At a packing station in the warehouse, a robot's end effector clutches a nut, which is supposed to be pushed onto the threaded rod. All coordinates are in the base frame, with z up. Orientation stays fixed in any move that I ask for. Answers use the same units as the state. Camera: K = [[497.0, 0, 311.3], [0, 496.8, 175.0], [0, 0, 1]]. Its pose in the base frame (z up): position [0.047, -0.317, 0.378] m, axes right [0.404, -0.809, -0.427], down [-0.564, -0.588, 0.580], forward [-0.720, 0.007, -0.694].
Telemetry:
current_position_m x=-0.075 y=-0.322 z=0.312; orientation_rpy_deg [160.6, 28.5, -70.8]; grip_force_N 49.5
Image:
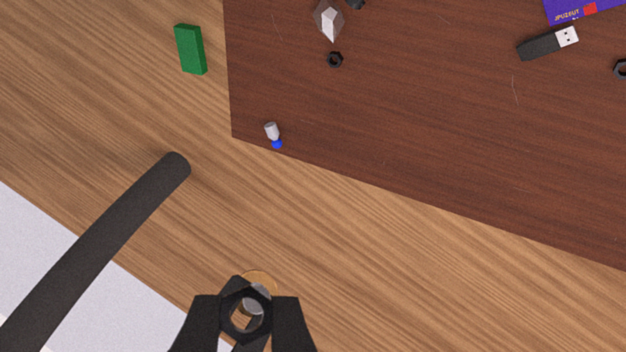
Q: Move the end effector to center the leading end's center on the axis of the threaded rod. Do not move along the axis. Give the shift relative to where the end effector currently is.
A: x=0.002 y=-0.001 z=-0.003
